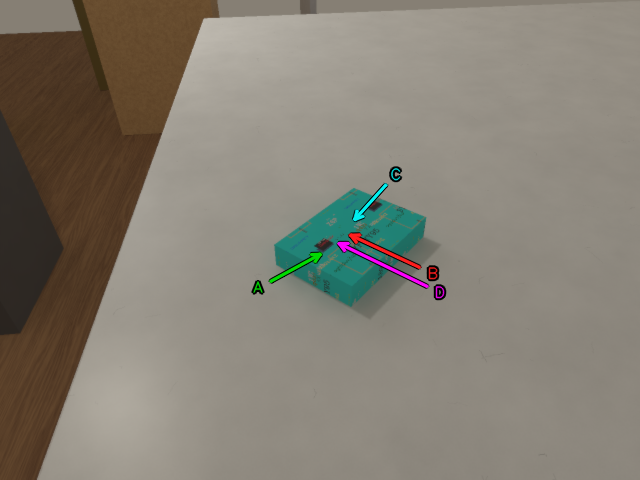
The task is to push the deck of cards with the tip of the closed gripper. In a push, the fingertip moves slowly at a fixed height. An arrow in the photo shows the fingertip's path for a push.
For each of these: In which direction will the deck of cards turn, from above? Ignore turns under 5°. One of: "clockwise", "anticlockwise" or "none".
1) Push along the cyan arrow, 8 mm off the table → anticlockwise
